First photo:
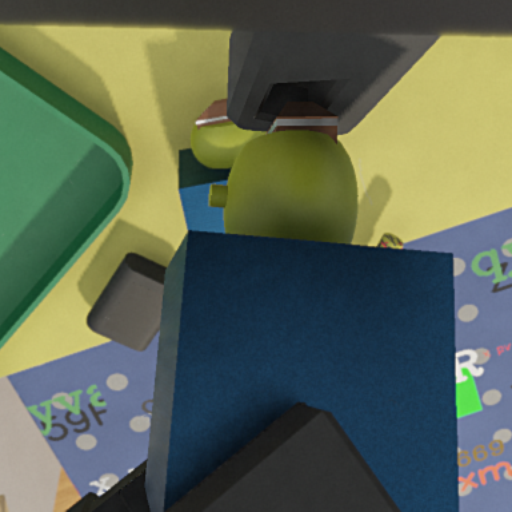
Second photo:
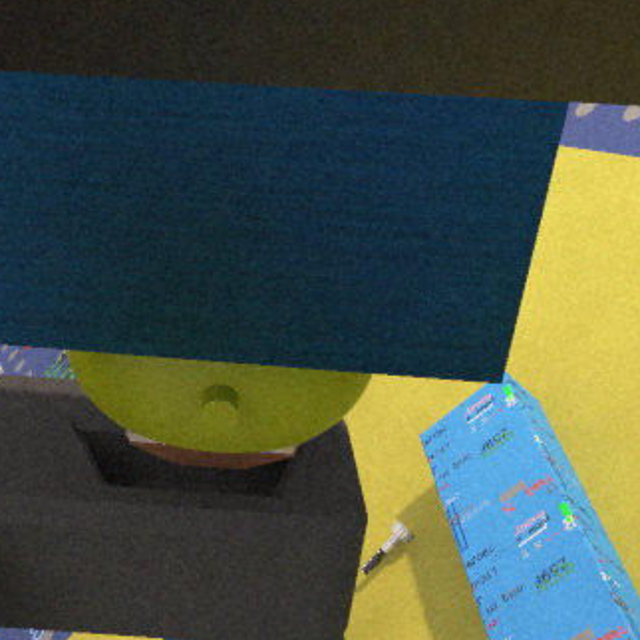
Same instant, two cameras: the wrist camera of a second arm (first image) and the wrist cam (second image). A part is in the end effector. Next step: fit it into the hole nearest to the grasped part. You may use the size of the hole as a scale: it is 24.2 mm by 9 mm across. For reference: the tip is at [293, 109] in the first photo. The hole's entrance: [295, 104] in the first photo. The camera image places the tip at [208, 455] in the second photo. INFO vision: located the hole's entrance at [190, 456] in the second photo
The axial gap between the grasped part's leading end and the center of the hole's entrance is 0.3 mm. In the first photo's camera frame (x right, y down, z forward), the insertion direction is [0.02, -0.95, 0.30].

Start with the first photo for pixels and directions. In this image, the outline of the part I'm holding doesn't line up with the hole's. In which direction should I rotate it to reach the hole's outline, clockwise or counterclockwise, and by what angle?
Counterclockwise, 2°.
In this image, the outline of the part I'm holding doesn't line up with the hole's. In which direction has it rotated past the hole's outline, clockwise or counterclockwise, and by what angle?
Clockwise, 2°.
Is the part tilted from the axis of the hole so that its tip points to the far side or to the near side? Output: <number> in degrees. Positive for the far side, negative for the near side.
1
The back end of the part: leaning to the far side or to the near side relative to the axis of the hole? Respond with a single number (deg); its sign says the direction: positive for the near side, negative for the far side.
1
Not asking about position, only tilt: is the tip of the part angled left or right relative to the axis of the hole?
Right
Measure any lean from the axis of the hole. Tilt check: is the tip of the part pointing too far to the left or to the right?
right
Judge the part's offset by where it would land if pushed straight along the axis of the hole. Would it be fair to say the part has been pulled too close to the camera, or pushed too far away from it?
pushed
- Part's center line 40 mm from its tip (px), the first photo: [281, 370]
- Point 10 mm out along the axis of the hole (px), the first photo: [294, 165]
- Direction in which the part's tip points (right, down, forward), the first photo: [0.06, -0.95, 0.32]
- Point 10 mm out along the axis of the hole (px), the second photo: [198, 378]
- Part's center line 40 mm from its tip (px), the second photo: [242, 111]
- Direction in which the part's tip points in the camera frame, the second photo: [-0.05, 0.89, 0.45]
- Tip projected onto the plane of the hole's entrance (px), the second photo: [208, 457]
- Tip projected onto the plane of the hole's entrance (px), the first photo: [293, 108]
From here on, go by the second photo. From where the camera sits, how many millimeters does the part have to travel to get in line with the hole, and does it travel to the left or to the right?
2 mm, to the left
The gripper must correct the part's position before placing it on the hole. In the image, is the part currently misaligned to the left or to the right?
To the right
